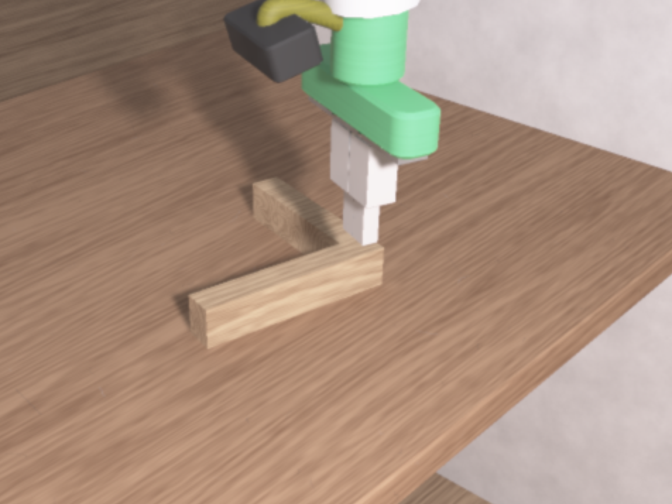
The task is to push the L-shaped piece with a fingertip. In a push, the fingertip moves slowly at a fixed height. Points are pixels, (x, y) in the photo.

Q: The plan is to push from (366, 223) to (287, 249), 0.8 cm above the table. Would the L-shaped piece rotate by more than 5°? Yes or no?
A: Yes
